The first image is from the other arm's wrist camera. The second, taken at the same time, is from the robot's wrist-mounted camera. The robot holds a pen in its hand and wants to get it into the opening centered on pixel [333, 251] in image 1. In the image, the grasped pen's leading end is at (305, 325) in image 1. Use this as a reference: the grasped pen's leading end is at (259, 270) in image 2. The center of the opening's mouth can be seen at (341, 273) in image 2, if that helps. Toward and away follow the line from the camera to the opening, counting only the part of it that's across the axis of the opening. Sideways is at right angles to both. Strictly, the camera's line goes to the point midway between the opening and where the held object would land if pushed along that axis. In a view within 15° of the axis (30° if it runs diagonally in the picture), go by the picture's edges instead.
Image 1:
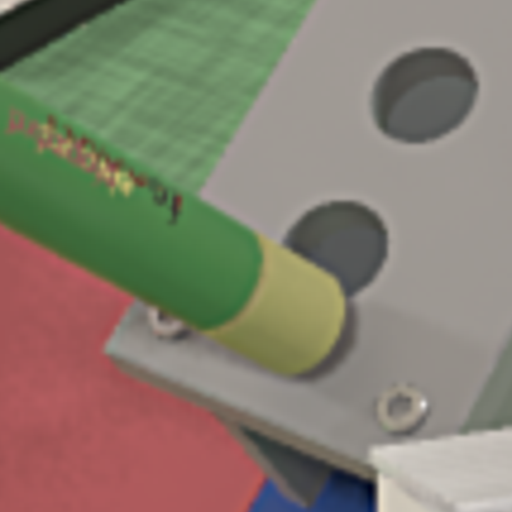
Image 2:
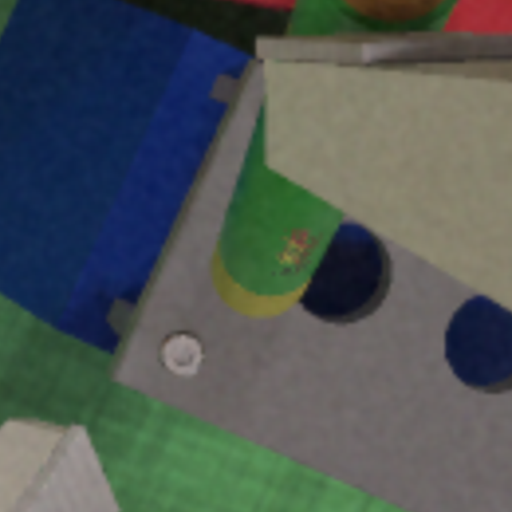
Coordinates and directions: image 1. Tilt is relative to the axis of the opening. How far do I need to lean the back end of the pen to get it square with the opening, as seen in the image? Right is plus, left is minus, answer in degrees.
17°
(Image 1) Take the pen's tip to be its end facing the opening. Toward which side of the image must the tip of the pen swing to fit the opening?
Left
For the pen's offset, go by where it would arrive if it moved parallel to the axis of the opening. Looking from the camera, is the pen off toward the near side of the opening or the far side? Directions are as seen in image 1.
Near side
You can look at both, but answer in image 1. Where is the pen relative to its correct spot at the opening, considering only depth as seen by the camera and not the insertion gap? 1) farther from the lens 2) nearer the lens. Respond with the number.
2
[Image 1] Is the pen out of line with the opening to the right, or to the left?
left
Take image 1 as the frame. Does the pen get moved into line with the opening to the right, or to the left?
right
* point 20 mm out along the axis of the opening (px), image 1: (261, 143)
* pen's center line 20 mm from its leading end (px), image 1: (163, 245)
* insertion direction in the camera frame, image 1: [0.35, 0.59, 0.73]
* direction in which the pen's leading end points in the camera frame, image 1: [0.62, 0.47, 0.63]
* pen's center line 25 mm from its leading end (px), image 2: (280, 219)
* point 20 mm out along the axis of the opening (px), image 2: (380, 296)
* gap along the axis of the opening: 3.2 mm
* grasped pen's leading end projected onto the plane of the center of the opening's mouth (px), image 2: (254, 267)
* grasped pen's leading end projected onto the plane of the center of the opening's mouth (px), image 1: (316, 340)
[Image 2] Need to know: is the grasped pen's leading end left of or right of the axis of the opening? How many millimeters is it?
9.3 mm left
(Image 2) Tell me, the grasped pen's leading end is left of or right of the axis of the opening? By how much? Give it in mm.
9.3 mm left
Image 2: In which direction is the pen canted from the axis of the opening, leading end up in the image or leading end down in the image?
down
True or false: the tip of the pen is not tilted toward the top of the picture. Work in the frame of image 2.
True
